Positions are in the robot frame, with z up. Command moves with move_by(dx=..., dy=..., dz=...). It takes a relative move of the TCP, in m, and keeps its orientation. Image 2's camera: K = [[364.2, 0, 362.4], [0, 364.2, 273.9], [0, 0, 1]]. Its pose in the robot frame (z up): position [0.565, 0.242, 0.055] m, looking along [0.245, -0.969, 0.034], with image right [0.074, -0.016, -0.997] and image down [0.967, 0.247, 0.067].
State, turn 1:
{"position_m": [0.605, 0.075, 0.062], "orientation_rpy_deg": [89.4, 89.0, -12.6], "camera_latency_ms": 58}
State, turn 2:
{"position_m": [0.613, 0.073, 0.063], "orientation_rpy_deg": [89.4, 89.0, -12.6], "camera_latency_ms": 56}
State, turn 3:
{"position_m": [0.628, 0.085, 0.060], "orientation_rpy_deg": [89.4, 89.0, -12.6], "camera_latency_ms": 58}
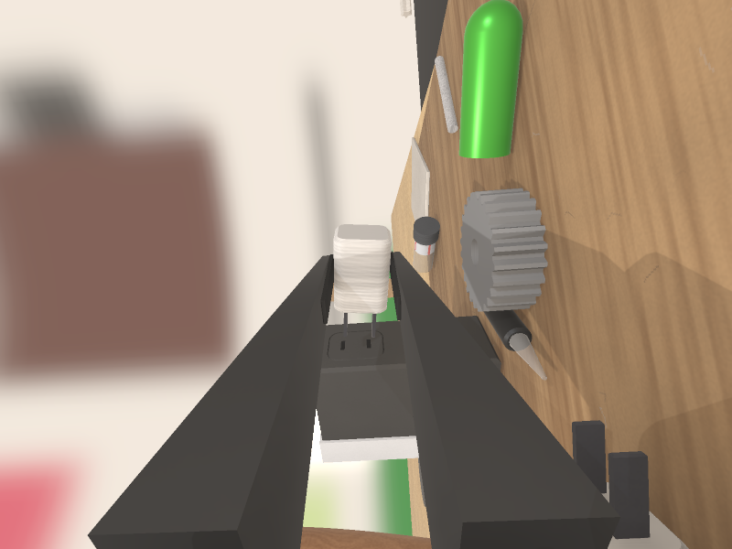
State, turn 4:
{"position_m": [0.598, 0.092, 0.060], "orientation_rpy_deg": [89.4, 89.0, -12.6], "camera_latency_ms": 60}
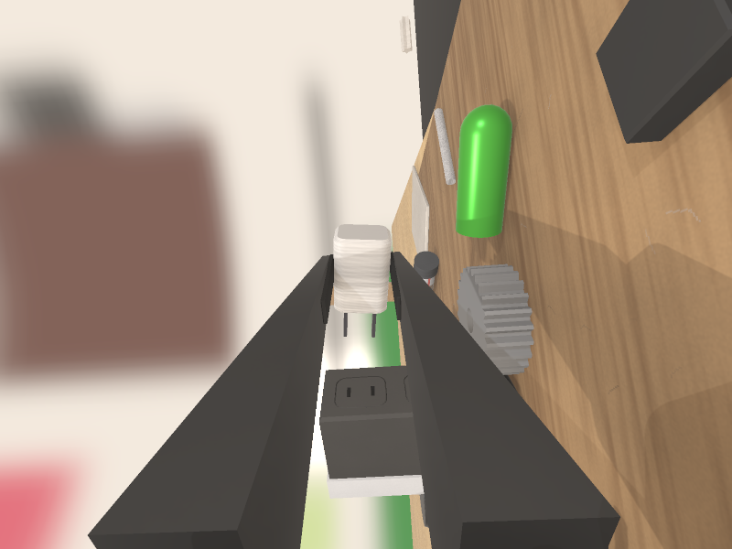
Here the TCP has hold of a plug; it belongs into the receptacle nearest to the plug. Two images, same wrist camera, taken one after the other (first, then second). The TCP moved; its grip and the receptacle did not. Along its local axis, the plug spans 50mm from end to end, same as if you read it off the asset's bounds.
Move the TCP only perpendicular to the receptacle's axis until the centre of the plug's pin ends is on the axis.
move_by(dx=-0.001, dy=-0.006, dz=0.003)

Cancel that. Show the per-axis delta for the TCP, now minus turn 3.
[-0.030, 0.007, 0.000]
